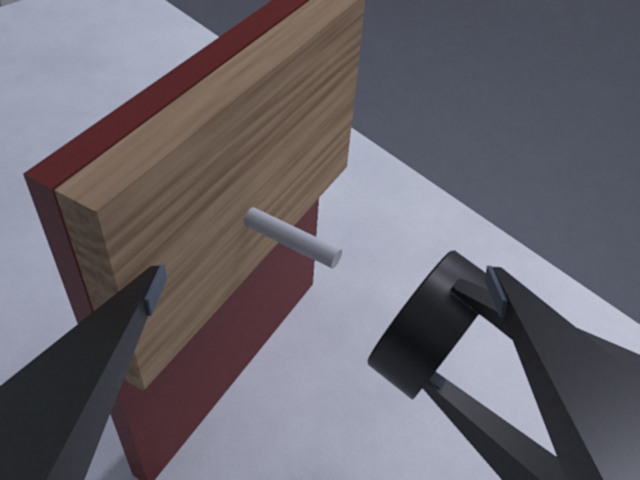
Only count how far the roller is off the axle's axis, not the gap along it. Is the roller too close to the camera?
No.
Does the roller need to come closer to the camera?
Yes.
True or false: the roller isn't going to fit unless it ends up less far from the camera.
True
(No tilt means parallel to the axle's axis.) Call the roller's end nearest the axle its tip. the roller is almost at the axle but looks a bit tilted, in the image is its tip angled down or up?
its tip is angled up.
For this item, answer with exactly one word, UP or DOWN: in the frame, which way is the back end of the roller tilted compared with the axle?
DOWN
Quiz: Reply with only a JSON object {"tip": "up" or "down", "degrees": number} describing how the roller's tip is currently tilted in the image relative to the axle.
{"tip": "up", "degrees": 11}
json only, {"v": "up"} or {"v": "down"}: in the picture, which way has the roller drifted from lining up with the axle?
{"v": "down"}
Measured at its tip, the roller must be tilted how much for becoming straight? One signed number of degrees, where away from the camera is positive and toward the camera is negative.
+5°
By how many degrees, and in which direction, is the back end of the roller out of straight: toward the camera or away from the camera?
5°, away from the camera
